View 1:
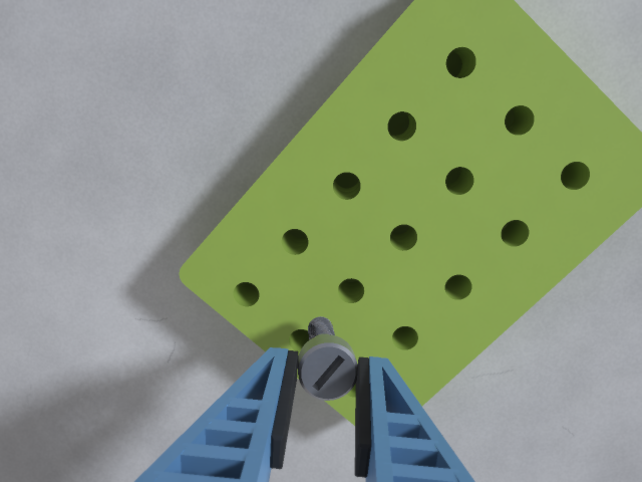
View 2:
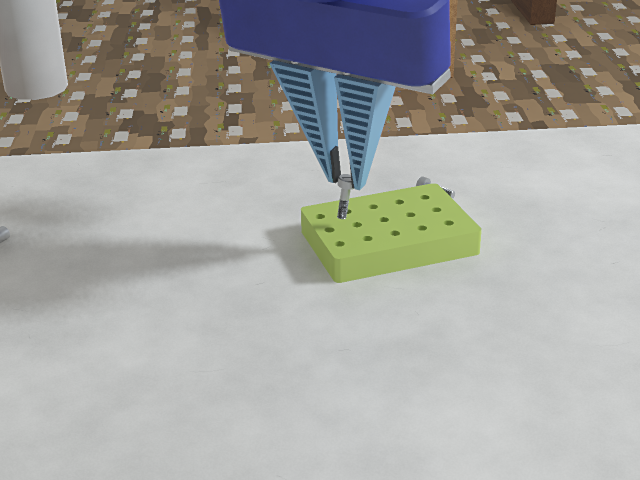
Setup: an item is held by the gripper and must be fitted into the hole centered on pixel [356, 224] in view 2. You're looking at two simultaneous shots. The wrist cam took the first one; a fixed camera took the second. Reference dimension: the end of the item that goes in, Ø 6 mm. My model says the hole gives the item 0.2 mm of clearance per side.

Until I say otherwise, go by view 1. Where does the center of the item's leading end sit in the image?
x=320, y=328
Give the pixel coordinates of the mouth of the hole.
x=351, y=290
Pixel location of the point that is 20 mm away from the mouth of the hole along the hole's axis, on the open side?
x=351, y=324
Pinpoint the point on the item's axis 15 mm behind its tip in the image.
x=324, y=350
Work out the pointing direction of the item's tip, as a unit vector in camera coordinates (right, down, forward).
[-0.06, -0.15, 0.99]
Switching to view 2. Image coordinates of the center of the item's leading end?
x=341, y=217
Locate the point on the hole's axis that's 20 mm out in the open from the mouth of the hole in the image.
x=356, y=196
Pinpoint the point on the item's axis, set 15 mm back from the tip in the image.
x=344, y=195
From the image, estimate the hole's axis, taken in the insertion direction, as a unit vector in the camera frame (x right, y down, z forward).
[0.02, 0.86, 0.51]
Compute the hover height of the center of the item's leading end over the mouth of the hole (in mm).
6.8 mm
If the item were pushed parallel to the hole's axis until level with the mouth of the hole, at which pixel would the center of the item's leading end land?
x=341, y=227
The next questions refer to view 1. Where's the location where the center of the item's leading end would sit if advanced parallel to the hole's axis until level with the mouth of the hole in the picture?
x=321, y=316
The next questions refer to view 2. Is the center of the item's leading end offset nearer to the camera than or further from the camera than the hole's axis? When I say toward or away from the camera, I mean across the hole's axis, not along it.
Nearer
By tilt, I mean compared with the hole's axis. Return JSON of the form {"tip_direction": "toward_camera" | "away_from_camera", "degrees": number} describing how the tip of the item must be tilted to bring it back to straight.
{"tip_direction": "away_from_camera", "degrees": 3}
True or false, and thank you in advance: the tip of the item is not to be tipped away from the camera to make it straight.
False
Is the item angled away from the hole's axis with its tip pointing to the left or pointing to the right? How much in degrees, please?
Left, 8 deg
